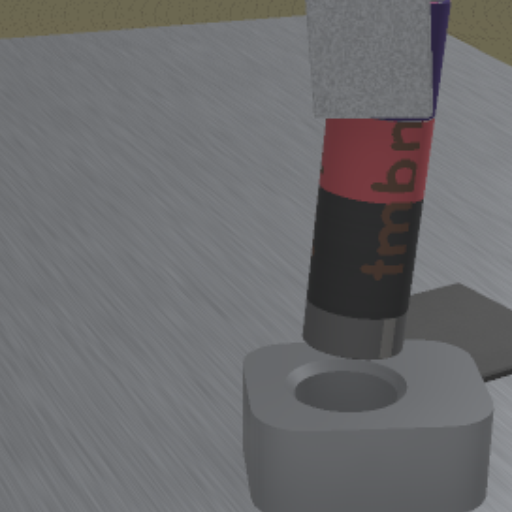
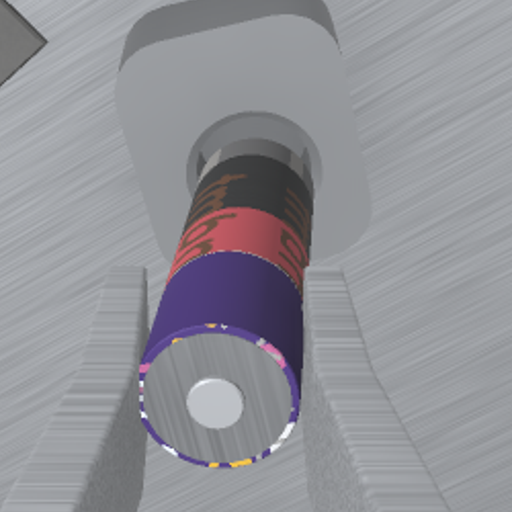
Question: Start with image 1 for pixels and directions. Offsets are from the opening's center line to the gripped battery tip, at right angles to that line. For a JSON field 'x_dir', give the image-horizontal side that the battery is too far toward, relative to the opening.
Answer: right
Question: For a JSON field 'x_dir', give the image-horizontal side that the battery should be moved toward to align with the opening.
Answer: left
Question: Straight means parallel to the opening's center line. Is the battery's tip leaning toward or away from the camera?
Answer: It's leaning toward the camera.
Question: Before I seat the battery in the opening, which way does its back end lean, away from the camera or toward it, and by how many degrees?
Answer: Away from the camera, by 5 degrees.
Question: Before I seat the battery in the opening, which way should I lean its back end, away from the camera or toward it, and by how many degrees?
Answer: Toward the camera, by 5 degrees.
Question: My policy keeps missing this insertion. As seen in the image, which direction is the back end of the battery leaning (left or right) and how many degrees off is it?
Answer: Right, 5 degrees
